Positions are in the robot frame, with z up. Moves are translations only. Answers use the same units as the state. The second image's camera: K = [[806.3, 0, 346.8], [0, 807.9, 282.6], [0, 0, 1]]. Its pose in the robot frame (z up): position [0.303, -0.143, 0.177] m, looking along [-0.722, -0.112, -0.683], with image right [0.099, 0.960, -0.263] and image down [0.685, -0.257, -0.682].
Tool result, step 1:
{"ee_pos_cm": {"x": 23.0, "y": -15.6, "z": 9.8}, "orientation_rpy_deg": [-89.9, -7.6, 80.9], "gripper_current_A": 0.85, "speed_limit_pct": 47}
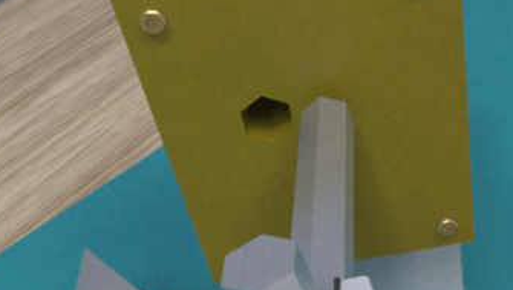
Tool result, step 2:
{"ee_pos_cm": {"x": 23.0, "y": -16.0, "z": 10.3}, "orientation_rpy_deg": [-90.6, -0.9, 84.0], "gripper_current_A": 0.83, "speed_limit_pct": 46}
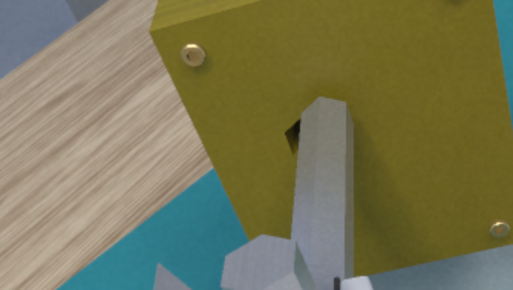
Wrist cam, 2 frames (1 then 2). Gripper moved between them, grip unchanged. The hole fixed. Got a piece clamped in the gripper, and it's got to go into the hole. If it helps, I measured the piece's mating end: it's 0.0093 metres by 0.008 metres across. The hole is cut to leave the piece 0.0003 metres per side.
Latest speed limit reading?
46%
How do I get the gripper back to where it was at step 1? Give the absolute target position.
{"x": 23.0, "y": -15.6, "z": 9.8}
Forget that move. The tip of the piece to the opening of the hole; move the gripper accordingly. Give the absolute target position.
{"x": 22.7, "y": -16.4, "z": 9.8}
